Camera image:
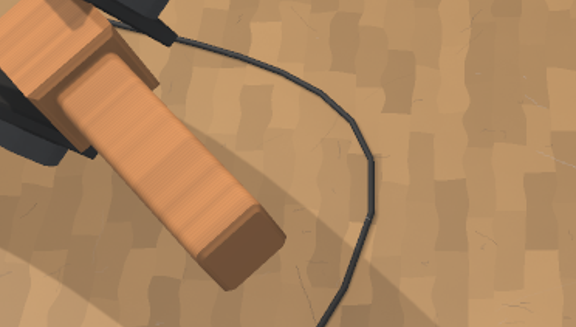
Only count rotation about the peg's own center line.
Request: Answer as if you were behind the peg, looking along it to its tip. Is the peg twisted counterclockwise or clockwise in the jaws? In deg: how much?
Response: Counterclockwise, 17 degrees
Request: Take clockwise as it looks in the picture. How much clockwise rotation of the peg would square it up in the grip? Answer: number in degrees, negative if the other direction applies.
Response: -17
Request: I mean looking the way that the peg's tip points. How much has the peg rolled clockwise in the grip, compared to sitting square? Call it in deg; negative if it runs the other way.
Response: -17
